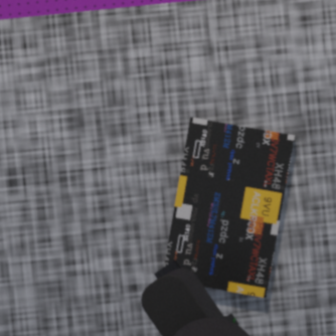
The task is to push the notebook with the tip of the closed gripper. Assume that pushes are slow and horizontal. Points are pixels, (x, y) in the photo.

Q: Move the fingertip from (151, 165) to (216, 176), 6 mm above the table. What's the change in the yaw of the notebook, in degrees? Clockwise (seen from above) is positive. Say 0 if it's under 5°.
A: 17
